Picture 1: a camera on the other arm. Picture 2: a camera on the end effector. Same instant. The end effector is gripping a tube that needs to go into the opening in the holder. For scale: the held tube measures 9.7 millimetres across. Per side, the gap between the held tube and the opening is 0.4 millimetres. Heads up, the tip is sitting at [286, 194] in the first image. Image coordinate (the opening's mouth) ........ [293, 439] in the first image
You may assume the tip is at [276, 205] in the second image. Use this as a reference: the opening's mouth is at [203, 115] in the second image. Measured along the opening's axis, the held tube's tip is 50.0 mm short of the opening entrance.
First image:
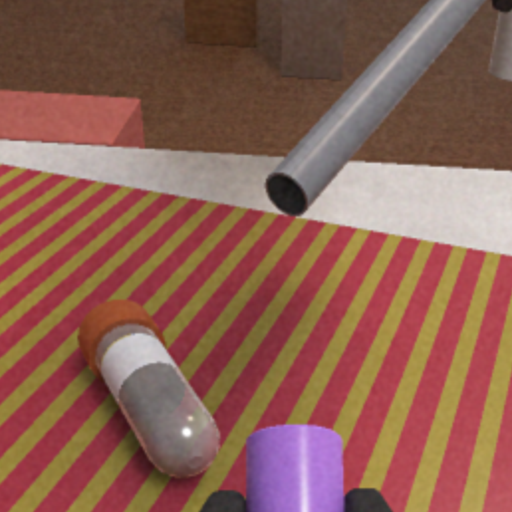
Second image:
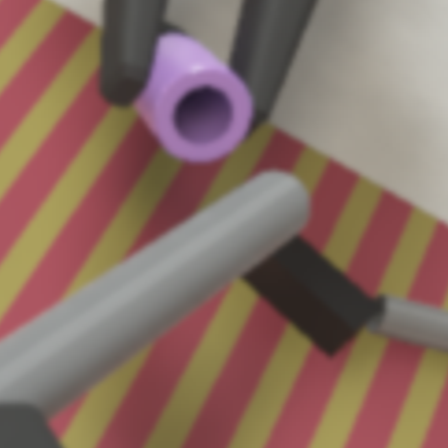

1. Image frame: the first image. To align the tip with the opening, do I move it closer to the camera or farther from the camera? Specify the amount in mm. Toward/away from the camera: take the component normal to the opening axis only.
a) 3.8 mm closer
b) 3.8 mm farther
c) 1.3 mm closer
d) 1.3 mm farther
c

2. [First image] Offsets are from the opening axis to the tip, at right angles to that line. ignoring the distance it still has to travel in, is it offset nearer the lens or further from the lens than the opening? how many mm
further from the lens, 1.3 mm

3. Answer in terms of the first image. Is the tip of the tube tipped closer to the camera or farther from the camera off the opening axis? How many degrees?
closer, 14°

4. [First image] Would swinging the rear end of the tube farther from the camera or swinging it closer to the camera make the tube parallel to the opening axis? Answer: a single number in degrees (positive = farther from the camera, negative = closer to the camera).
-14

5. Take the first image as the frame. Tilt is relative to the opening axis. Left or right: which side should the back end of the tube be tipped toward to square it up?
Left

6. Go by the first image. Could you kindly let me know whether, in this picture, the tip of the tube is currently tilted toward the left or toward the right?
The tip is tilted toward the left.

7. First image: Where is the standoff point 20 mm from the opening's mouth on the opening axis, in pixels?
[291, 334]

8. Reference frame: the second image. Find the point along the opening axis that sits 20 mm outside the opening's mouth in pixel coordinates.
[228, 143]

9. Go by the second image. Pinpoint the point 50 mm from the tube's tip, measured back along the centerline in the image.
[114, 318]

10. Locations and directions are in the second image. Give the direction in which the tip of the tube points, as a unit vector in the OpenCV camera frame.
[0.56, -0.34, 0.76]

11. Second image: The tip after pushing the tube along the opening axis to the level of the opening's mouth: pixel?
[203, 123]

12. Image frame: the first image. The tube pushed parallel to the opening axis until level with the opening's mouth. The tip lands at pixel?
[290, 442]

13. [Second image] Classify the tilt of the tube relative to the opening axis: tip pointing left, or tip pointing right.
right

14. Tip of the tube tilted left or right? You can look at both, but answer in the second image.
Right
